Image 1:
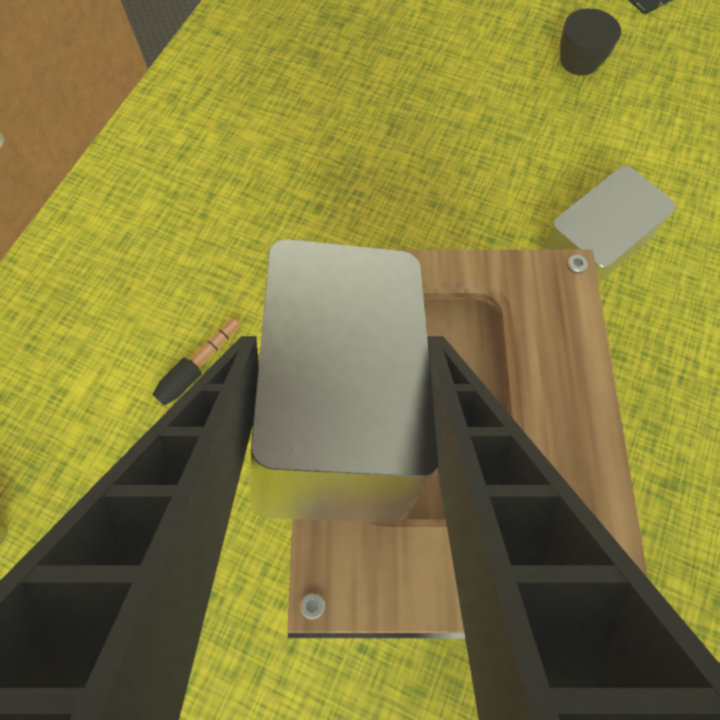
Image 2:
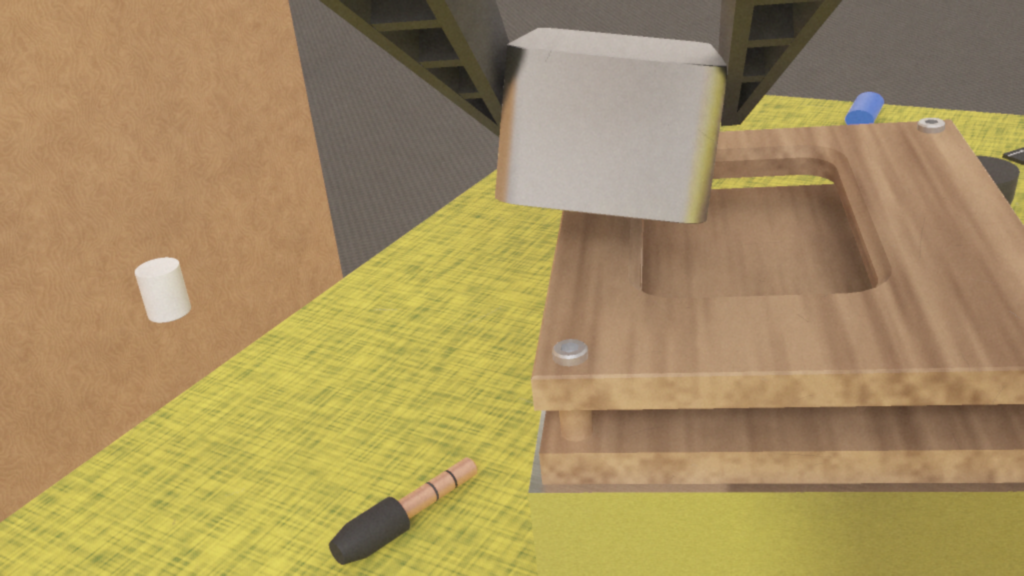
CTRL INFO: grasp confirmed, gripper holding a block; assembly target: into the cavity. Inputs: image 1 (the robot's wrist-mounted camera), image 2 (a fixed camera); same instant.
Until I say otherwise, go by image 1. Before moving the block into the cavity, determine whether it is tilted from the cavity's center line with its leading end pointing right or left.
Left
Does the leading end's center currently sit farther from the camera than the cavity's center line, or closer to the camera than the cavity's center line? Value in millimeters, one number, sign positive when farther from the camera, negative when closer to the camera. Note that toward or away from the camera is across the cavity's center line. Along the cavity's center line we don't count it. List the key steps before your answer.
Image 1: leading end at (332, 404), cavity at (435, 395)
Image 2: leading end at (605, 181), cavity at (747, 211)
Let g be the gap along the axis, d the offset away from image 1's camera, and s the offset to the right in image 1
s ≈ -24.6 mm
In image 1 it looks -10.3 mm out along the axis: 0.34 g + 0.91 d + 0.22 s = -10.3
In image 2 it looks 5.8 mm out along the axis: 0.91 g + 0.42 d - 0.03 s = 5.8
Solving: g = 9.7 mm, d = -9.0 mm
So: -9.0
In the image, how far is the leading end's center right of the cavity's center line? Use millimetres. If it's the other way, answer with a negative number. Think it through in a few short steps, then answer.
Leading end at (332, 404), cavity at (435, 395)
Gap along the axis ≈ 9.9 mm
Pushed straight in, it lands at (333, 417)
Its miss has a component of 98.0 px left
Scale that way ≈ 3.98 px/mm
Offset = 98.0 / 3.98 = 24.6 mm
So: -24.6
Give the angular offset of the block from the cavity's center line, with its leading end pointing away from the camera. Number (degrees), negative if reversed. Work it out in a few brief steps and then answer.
If it were straight, the block would be seen about 18° from end-on
It's seen about 31° from end-on
Its back end leans 31 - 18 = 13° farther from the camera, so its leading end points closer to the camera
So: -13
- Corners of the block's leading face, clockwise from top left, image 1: (266, 306), (397, 317), (411, 523), (247, 517)
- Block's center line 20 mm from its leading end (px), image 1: (343, 356)
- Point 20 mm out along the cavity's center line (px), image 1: (445, 366)
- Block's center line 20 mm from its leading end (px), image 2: (617, 69)
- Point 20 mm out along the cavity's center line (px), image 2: (747, 109)
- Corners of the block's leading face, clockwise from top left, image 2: (528, 147), (693, 164), (708, 226), (491, 202)
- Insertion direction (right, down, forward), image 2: [0.10, 0.88, 0.47]
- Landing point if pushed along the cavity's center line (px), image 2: (608, 230)
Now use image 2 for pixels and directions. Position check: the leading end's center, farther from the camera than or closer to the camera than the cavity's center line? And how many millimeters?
Closer, 5.8 mm
